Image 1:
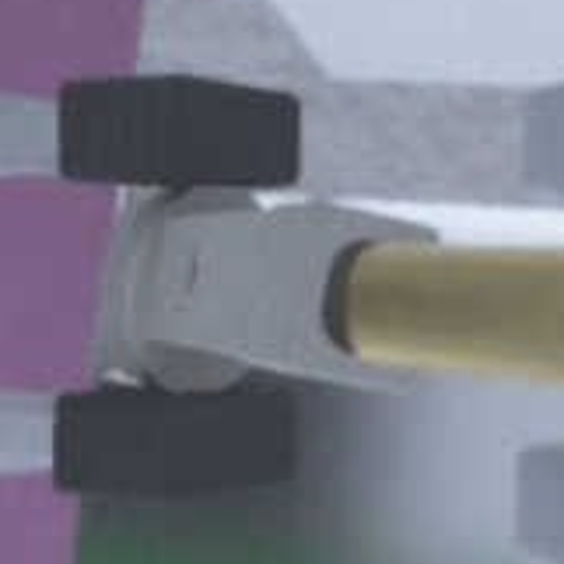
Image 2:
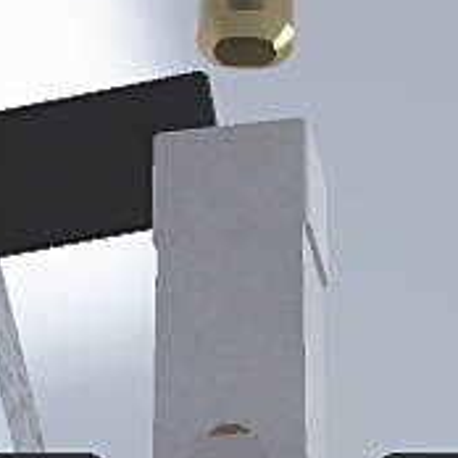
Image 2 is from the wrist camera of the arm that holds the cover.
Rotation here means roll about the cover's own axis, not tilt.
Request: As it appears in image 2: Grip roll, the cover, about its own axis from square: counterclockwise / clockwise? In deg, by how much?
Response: Counterclockwise, 11°

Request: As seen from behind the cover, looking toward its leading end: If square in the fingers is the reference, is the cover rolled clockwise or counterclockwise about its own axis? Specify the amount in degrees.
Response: Counterclockwise, 11°

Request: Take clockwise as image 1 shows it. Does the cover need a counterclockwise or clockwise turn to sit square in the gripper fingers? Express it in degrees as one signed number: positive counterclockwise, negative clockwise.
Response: 11
